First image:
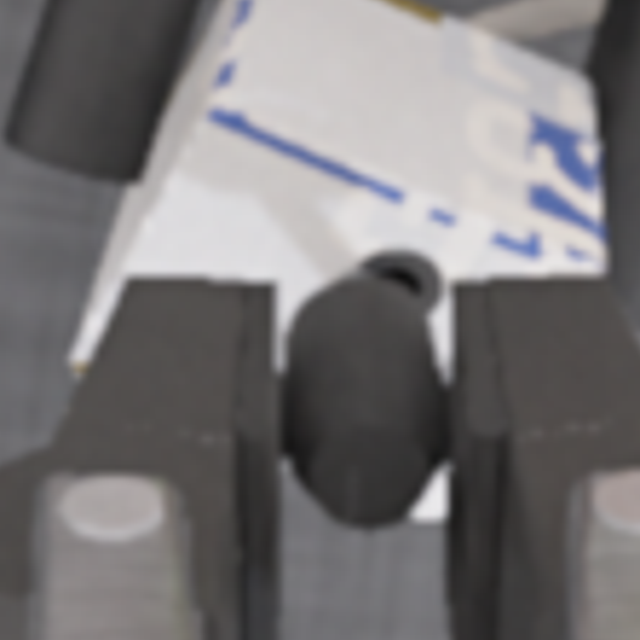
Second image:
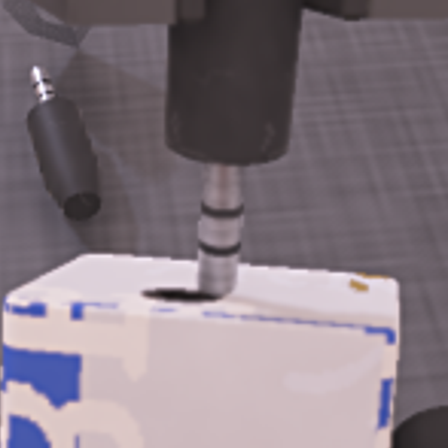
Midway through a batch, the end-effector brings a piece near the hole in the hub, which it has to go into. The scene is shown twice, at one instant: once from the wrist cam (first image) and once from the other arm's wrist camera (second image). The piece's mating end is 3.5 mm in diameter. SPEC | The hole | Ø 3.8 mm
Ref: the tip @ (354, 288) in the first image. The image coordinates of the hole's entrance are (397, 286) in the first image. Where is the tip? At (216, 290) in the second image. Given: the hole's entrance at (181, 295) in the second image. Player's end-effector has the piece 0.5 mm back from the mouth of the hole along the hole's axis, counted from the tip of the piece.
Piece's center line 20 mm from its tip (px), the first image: (361, 376)
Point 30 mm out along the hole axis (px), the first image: (370, 559)
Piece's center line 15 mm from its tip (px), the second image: (227, 129)
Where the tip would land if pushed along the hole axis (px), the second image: (216, 295)
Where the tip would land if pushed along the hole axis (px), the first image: (355, 284)
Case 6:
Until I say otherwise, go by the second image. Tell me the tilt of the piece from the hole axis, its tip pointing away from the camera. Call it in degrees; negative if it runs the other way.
+19
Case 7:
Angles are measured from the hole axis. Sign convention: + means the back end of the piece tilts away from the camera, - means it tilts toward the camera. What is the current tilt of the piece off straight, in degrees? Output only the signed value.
-19
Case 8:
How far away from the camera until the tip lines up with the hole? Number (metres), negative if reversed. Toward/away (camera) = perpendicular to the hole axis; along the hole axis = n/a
-0.001
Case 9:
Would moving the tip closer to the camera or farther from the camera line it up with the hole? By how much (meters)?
0.001 m closer
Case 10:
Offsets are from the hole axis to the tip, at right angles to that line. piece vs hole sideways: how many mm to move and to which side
3 mm, left
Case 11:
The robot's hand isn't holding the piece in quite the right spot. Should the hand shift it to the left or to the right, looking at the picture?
It should shift it to the left.
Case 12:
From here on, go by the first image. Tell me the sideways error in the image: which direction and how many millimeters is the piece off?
Left, 3 mm
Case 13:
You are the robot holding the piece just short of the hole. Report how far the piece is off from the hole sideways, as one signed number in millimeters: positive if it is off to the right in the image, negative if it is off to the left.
-3 mm
